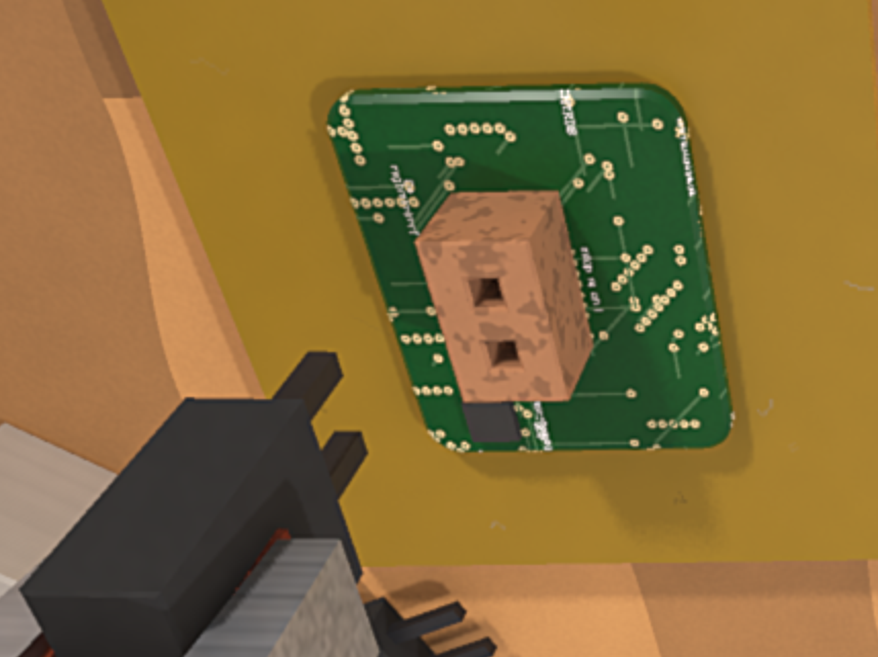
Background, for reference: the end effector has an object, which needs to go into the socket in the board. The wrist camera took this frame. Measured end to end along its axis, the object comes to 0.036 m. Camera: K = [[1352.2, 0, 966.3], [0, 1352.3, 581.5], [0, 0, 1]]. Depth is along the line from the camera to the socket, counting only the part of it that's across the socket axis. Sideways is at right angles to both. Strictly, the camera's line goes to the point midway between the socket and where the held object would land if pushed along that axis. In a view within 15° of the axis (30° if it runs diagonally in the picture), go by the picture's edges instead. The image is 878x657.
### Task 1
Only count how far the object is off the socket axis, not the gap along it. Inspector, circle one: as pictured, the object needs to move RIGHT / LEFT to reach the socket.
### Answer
Right
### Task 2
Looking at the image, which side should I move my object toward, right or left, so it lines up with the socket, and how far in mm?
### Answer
Right, 8.2 mm
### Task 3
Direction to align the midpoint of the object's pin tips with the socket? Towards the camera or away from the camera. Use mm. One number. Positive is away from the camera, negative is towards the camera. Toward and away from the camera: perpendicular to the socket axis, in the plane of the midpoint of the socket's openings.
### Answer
10.5
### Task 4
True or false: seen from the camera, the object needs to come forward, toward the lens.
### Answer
False
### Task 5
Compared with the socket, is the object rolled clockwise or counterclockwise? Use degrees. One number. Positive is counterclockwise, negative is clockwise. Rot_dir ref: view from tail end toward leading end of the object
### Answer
-2.2
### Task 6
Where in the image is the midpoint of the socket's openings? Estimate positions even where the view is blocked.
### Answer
[493, 326]
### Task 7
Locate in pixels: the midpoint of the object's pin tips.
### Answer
[339, 403]
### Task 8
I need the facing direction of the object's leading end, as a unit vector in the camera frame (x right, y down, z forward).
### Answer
[0.01, -0.63, 0.77]
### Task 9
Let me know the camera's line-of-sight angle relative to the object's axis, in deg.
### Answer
39.8
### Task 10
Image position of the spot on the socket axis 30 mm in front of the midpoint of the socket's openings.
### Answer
[408, 473]
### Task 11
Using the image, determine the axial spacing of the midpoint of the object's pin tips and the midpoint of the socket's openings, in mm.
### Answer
38.5
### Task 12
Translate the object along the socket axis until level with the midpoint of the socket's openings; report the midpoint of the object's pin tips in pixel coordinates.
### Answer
[469, 217]
